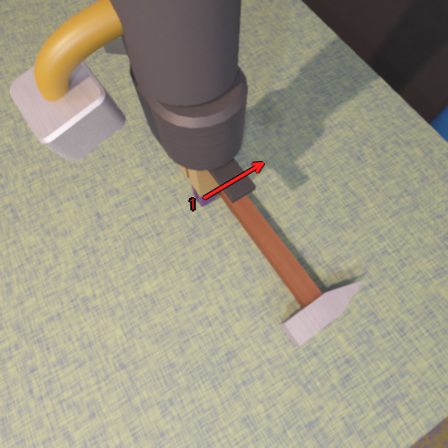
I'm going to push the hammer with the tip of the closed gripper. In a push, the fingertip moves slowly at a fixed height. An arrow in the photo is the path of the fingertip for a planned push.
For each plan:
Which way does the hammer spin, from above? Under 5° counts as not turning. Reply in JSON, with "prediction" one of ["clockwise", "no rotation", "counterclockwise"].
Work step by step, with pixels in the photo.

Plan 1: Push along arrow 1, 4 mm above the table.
Center of mass: (309, 300)
Path: (204, 197) to (262, 163)
Looking along the push, its line passes 149 mm left of the center of mass.
Pushing on the left turns it clockwise.
Answer: {"prediction": "clockwise"}
